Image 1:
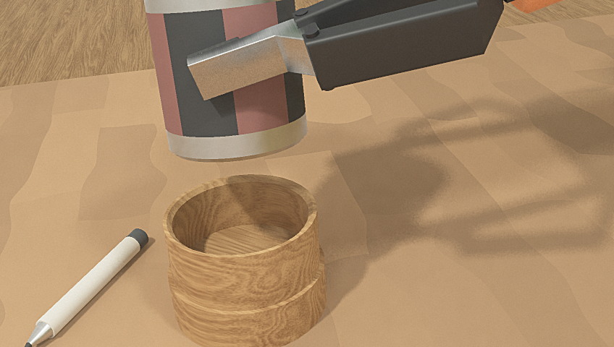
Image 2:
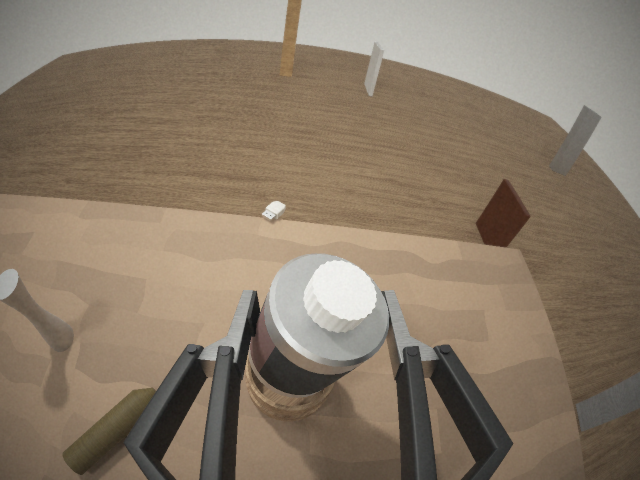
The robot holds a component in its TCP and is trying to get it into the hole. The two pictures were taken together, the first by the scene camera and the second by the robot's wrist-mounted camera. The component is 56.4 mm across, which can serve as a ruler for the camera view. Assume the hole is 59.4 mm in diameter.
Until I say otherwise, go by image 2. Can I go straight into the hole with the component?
No. Tilt the component's back end 10° left and 2° to the near side, pivoting on its bottom. Move the component 3.2 mm to the far side. Then guide it straight in.
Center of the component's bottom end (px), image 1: (239, 141)
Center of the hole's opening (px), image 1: (240, 211)
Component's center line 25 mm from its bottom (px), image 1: (231, 81)
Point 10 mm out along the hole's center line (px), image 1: (237, 192)
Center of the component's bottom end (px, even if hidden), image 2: (293, 354)
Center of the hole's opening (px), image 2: (291, 365)
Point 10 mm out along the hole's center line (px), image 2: (292, 361)
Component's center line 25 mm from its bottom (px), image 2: (304, 340)
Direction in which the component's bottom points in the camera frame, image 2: [-0.32, 0.63, 0.71]
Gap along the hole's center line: 34.0 mm
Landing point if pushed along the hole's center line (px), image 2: (289, 369)
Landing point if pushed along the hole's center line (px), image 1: (247, 212)
